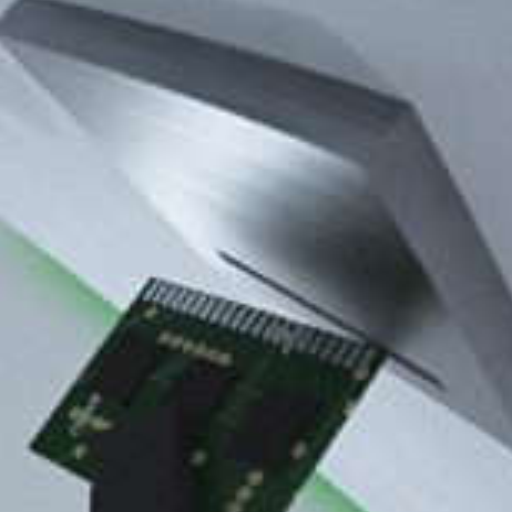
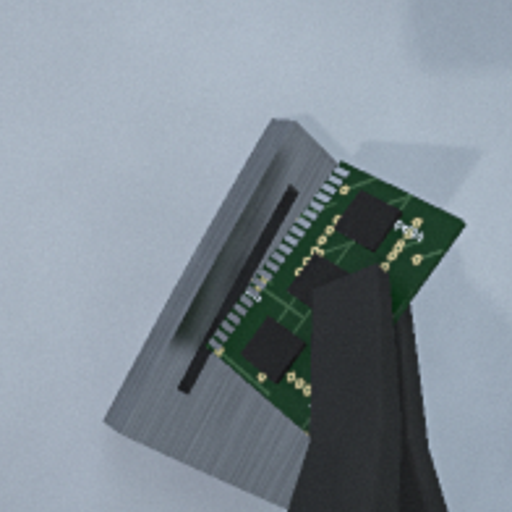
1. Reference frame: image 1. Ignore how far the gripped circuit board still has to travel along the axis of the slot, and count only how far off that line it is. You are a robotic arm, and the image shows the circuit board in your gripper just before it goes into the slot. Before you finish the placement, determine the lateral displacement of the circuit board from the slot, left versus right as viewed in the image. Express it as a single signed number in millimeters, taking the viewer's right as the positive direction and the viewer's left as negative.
-6.2 mm
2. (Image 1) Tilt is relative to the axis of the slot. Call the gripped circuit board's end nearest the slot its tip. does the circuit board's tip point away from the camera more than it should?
yes
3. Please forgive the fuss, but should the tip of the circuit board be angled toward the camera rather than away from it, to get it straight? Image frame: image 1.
Yes
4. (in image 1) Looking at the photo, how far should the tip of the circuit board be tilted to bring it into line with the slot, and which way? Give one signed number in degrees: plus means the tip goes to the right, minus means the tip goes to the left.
5.6°
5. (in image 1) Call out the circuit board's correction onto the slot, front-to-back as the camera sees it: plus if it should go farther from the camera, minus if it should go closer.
-5.7 mm
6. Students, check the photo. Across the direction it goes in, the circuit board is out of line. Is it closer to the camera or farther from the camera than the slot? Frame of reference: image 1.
Farther
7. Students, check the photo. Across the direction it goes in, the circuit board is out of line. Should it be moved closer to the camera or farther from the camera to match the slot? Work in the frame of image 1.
Closer
